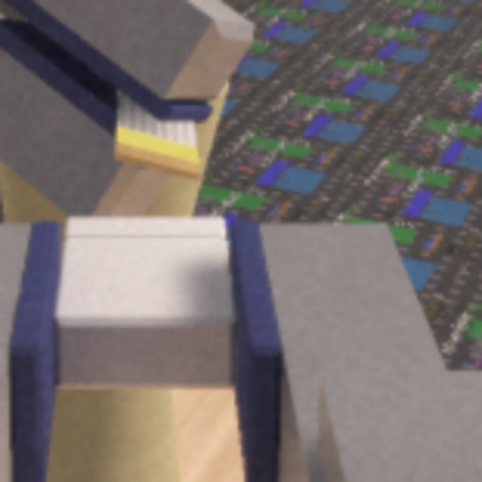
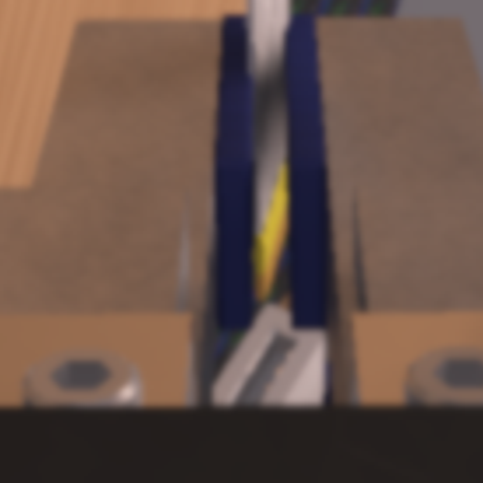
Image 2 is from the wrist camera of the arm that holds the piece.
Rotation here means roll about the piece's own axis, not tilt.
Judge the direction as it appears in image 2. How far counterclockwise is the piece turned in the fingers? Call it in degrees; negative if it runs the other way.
-15
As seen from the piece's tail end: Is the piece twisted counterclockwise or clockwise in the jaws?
clockwise
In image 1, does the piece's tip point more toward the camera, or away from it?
toward
